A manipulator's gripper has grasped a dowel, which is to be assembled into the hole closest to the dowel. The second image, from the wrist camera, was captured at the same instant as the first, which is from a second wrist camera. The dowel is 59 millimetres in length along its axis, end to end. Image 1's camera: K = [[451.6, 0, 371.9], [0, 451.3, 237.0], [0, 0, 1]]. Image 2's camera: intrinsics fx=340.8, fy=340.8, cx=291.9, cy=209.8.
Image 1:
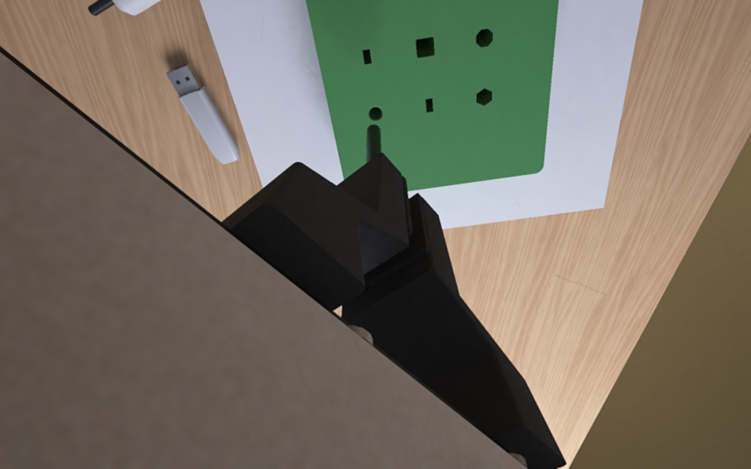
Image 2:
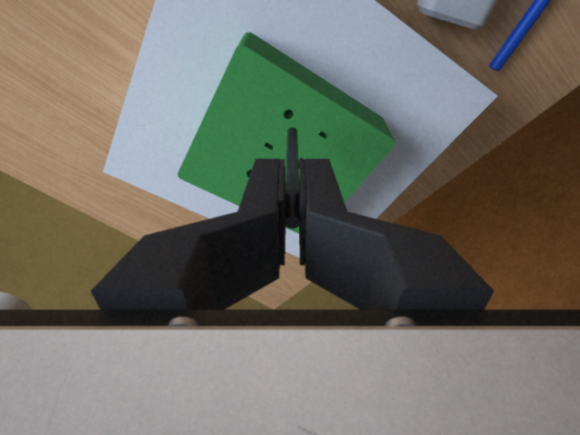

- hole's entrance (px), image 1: (375, 113)
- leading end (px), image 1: (373, 131)
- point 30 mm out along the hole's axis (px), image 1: (378, 152)
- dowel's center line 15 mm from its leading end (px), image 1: (373, 152)
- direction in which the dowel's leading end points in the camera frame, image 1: [0.00, -0.60, 0.80]
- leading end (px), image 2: (292, 132)
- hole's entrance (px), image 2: (289, 114)
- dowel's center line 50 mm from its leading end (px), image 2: (292, 202)
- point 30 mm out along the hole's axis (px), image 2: (287, 146)
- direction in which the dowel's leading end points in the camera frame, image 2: [0.00, -0.60, 0.80]
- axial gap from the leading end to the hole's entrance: 17.7 mm
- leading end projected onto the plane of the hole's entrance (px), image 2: (292, 115)
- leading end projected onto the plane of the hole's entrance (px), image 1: (372, 109)
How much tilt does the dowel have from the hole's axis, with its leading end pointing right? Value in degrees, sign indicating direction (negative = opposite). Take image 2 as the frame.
-1
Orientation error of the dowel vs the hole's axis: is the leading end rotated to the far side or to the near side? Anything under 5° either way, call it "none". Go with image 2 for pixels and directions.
none
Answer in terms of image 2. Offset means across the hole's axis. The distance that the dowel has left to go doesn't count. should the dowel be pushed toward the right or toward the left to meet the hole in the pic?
toward the left
